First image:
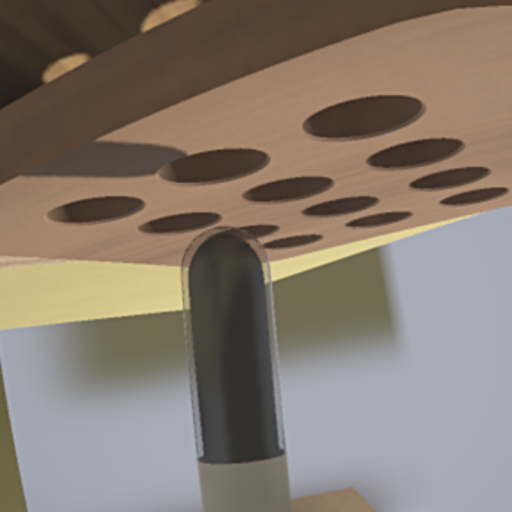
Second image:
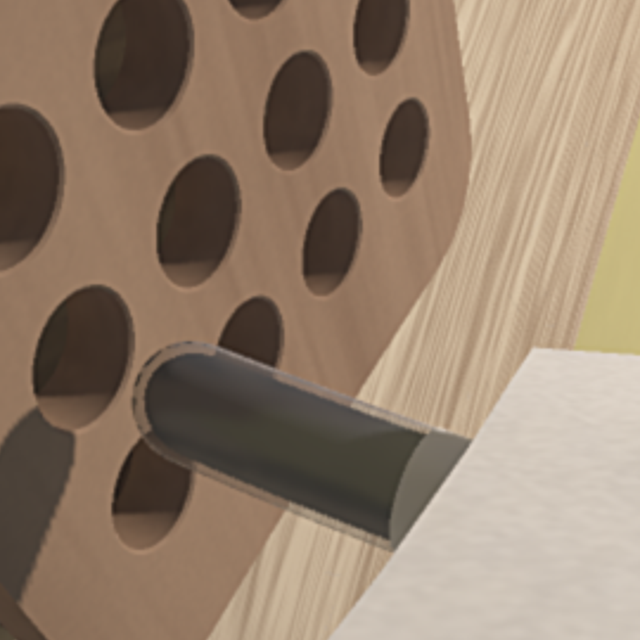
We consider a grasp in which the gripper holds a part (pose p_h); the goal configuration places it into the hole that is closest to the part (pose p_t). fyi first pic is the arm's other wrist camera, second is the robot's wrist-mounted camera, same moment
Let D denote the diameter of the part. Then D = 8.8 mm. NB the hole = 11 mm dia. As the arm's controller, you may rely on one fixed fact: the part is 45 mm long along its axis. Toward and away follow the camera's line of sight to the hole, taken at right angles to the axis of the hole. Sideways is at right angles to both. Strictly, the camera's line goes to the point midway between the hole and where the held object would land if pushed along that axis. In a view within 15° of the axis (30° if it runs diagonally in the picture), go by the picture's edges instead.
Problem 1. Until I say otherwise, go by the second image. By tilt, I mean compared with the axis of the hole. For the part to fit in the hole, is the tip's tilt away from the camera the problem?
No
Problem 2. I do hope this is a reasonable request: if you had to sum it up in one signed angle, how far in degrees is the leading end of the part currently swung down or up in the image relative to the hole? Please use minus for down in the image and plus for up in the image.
+3°
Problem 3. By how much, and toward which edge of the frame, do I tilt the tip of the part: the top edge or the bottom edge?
3° toward the bottom edge
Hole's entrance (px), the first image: (213, 168)
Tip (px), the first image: (222, 227)
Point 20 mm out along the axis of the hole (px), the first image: (246, 367)
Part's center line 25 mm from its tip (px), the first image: (244, 481)
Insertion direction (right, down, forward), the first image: [-0.17, -0.98, 0.03]
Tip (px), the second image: (145, 383)
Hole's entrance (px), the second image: (85, 360)
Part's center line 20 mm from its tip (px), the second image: (387, 480)
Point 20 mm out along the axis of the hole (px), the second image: (304, 436)
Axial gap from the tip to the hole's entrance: 6.1 mm
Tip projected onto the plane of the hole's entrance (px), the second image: (85, 361)
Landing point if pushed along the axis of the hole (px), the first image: (212, 168)
